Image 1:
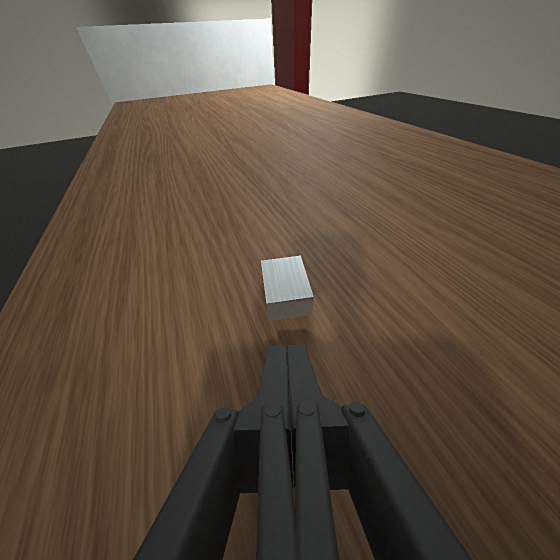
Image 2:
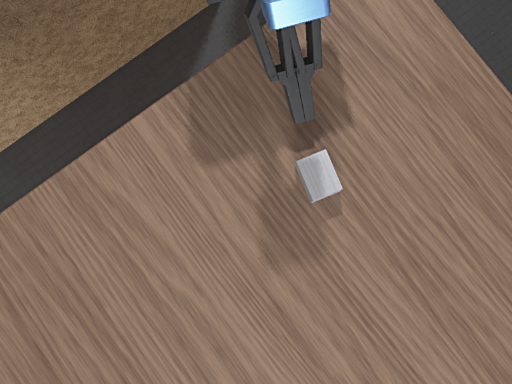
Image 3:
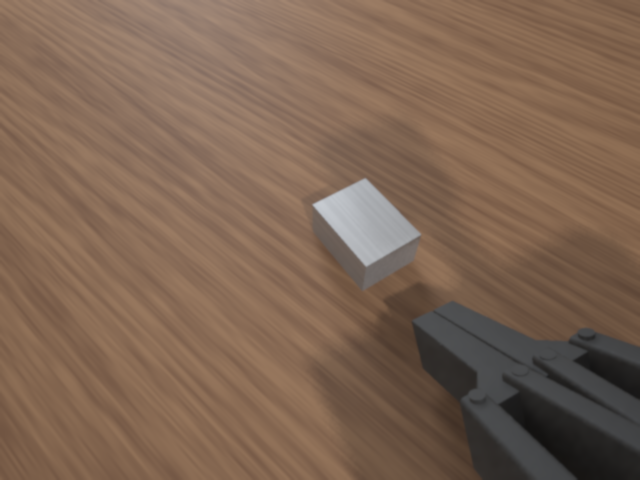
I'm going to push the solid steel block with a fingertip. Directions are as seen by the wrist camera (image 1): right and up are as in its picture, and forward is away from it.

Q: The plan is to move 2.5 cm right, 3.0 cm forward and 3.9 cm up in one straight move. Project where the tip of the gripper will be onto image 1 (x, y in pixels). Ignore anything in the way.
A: [324, 288]

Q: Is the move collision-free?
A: No.

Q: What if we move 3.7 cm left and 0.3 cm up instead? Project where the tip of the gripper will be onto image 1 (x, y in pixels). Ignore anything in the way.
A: [218, 359]

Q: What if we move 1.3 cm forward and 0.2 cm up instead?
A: [286, 353]

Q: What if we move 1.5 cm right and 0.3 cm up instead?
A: [315, 359]
